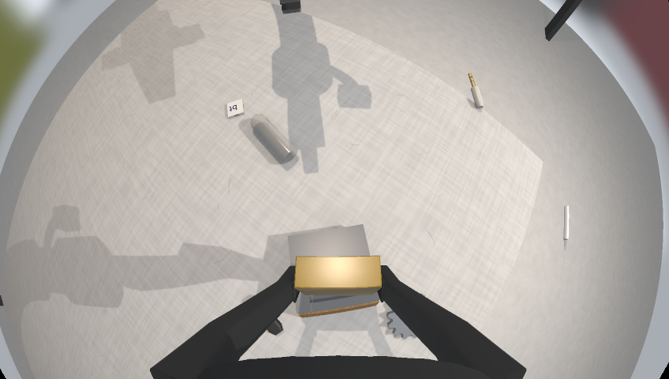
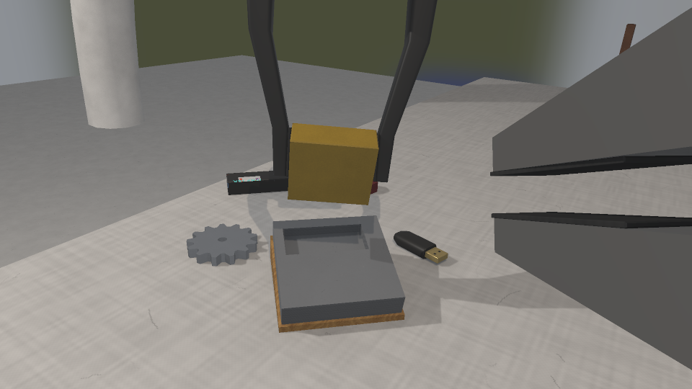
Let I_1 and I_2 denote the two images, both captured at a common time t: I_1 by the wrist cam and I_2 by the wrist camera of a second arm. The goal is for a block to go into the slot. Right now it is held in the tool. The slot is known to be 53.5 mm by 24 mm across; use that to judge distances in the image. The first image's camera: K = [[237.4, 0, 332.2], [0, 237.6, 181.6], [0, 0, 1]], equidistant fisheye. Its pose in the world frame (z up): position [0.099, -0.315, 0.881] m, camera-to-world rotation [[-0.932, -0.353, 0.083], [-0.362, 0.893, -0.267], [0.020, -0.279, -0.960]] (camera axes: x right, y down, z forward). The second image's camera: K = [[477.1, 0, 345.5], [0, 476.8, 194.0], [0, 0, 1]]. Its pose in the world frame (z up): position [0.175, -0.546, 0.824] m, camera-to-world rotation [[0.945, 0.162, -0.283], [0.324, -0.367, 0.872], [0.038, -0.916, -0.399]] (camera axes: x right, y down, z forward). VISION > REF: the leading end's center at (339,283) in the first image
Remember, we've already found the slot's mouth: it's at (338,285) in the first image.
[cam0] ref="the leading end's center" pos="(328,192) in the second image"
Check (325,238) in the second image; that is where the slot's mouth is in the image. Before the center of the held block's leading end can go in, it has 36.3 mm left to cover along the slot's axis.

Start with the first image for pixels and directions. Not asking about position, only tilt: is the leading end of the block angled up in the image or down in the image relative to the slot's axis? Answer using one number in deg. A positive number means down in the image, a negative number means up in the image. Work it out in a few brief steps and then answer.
Leading end at (339,283)
30 mm back along its center line: (338,276)
If it were straight, that would be at (339,277)
The difference has a component of 1.5 px up in the image
At about 1.61 px/mm, that's 1.5 / 1.61 = 0.9 mm
Its tail end leans asin(0.9 / 30) = 2° that way, so its leading end points down in the image
So: 2

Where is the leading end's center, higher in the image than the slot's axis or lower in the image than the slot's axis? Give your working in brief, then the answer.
Leading end at (339,283), slot at (338,285)
Gap along the axis ≈ 36.3 mm
Pushed straight in, it lands at (339,288)
Its miss has a component of 2.9 px down in the image
Scale that way ≈ 1.12 px/mm
Offset = 2.9 / 1.12 = 2.6 mm
So: lower

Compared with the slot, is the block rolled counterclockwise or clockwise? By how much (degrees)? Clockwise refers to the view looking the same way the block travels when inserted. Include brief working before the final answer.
Across its leading end, its midline runs from (306,282) to (371,282)
Matched to the slot, that would run from (306,288) to (371,277)
So it's rolled about 10° clockwise
So: clockwise, 10 deg
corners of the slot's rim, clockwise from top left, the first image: (306,276), (365,266), (371,292), (309,303)
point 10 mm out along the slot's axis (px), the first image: (338,283)
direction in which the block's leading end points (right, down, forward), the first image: [0.04, 0.54, 0.84]
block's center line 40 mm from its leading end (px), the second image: (334,138)
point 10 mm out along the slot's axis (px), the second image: (326,227)
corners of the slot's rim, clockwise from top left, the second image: (282,228), (361,224), (369,249), (285,255)
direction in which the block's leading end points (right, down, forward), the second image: [-0.11, 0.76, 0.64]
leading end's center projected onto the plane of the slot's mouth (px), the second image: (324,236)

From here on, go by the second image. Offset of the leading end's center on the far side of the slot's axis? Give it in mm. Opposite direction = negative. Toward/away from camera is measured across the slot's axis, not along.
2.5

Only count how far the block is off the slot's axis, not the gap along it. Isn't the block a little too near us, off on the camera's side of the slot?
No
